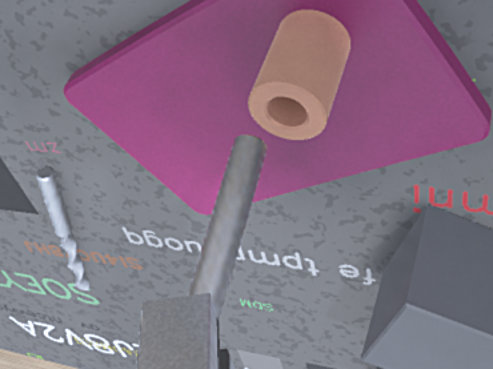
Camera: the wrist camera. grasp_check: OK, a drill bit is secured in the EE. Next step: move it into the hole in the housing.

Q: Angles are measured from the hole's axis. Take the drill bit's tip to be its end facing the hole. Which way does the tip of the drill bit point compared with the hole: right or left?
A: Left
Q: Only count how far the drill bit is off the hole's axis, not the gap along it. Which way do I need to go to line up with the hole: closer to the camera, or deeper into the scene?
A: Closer to the camera.
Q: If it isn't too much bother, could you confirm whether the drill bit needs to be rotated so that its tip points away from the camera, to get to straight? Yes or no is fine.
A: Yes
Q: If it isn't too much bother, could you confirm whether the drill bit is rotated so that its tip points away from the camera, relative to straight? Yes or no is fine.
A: No
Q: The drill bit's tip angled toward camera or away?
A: toward
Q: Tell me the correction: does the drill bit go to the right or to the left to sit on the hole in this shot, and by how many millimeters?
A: To the right, 3.6 millimeters
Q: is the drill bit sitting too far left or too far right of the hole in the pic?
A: too far left
